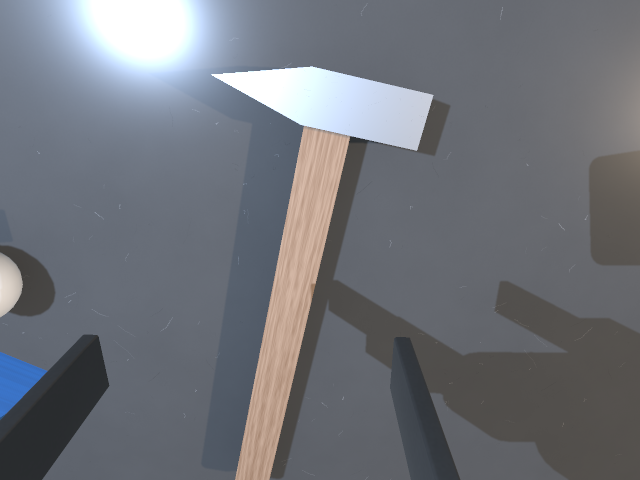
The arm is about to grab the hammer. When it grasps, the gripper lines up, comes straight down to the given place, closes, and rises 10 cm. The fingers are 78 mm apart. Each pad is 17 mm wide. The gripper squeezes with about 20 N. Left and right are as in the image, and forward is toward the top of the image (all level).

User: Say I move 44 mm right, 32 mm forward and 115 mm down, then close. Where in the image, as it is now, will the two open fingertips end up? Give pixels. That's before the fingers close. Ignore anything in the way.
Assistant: (291, 166) and (444, 167)

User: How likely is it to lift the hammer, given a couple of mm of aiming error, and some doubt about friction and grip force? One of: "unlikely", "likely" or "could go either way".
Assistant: could go either way
